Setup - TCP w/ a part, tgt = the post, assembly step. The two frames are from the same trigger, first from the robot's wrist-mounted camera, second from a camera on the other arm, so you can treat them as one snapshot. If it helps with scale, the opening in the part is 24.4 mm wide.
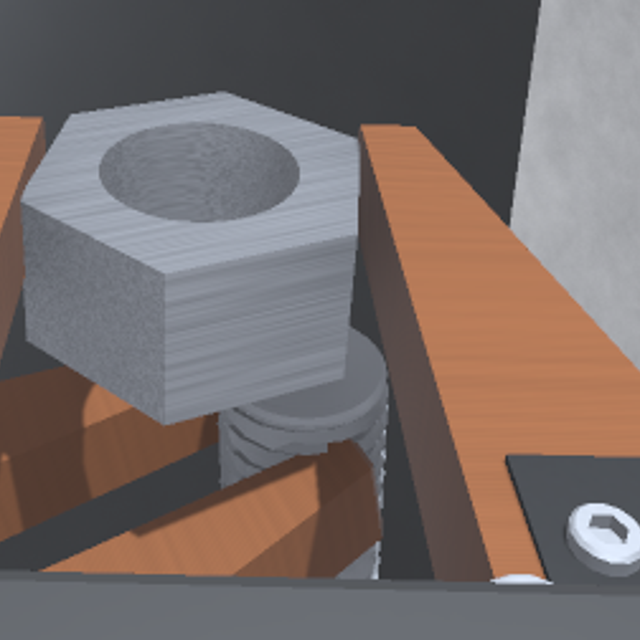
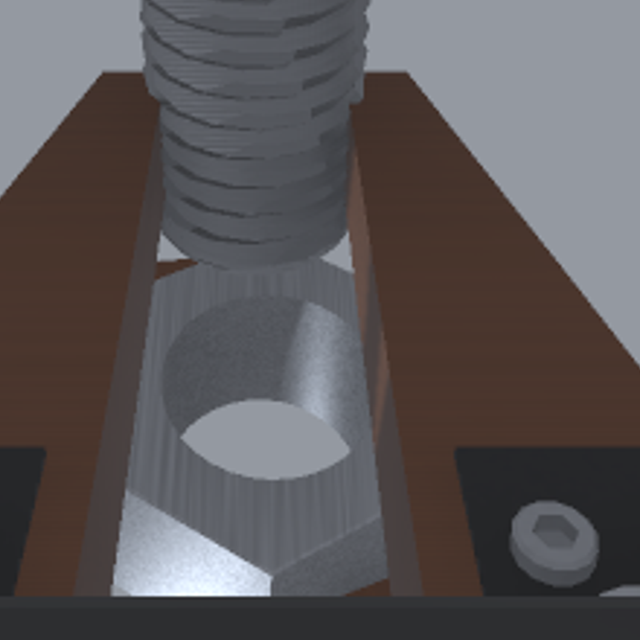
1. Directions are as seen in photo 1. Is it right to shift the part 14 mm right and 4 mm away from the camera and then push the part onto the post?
No. Swing the part's rear end 3° left, pivoting on its leading end. Then make that move, and slide it straight on.
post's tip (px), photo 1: (302, 362)
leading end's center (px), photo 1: (196, 304)
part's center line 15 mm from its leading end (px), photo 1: (198, 205)
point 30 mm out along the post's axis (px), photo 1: (303, 171)
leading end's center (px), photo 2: (270, 379)
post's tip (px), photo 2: (255, 206)
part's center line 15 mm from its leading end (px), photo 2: (264, 459)
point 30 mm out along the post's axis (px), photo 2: (256, 377)
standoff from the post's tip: 13 mm
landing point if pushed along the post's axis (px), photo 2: (270, 300)
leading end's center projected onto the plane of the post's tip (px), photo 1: (200, 383)
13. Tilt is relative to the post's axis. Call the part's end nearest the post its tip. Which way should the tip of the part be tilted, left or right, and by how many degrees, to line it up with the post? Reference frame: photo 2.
Left, 2 degrees
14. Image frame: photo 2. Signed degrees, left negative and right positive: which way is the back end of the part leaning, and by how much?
-2°
